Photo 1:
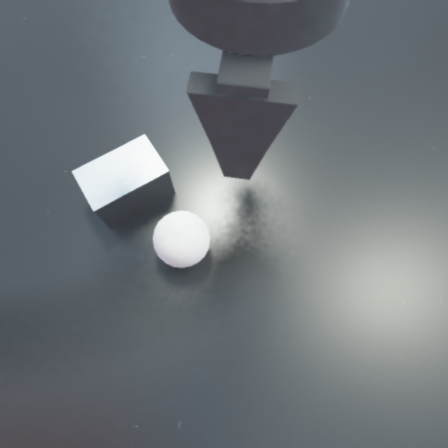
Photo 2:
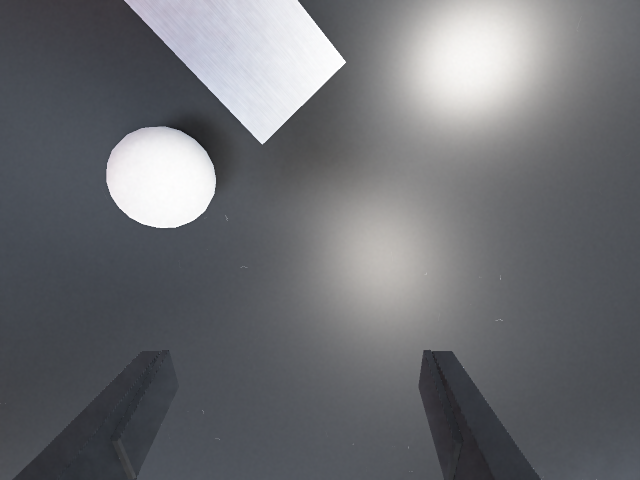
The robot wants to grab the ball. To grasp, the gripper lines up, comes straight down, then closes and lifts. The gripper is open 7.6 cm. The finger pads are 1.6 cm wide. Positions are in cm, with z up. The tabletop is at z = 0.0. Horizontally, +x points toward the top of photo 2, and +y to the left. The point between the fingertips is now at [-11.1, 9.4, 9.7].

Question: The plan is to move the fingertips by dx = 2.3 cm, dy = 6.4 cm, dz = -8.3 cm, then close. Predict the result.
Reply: It's held firmly, and lifts cleanly.

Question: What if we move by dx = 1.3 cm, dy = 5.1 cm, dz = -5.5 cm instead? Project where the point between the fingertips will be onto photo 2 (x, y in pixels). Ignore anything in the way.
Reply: [189, 247]

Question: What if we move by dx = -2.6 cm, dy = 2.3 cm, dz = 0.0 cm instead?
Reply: [230, 423]
